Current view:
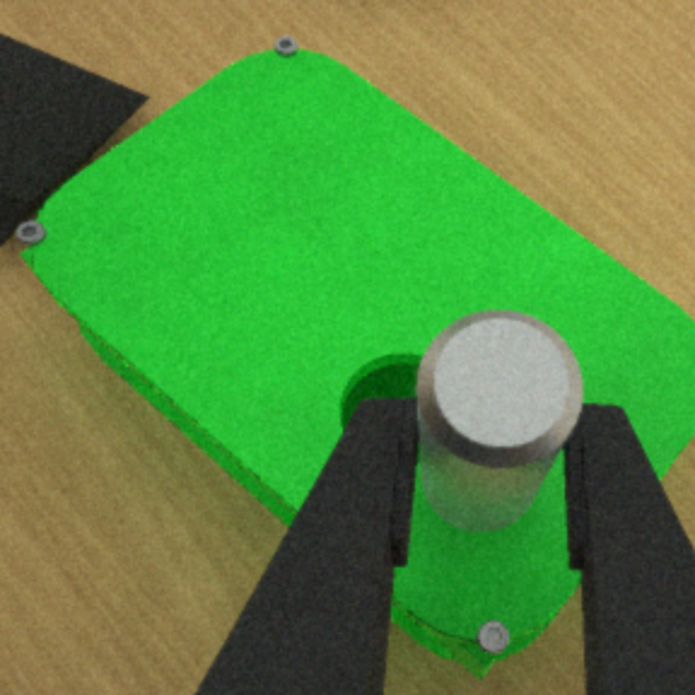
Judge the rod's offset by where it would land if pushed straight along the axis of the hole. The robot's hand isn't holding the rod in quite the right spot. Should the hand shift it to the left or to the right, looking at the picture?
It should shift it to the left.
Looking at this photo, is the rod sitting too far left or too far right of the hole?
It's sitting too far right.
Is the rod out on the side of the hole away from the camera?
No
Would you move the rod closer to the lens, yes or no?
No
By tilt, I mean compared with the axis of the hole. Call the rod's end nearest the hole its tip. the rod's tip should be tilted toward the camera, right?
yes
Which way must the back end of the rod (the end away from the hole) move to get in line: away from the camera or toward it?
Away from the camera
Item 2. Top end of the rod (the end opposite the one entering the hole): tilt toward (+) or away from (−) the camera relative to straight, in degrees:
5°
